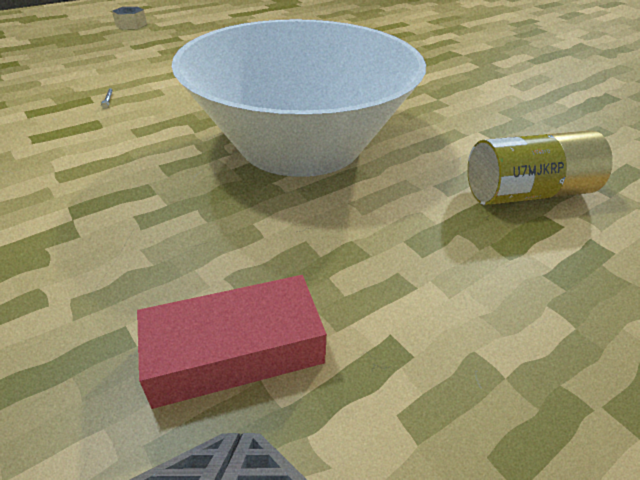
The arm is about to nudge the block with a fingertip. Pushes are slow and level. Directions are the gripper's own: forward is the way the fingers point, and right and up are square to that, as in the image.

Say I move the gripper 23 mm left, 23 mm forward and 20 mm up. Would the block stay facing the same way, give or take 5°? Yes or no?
No

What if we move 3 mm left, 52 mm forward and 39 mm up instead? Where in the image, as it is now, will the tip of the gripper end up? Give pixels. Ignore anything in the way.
(253, 297)

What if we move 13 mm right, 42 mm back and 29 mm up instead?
(276, 405)
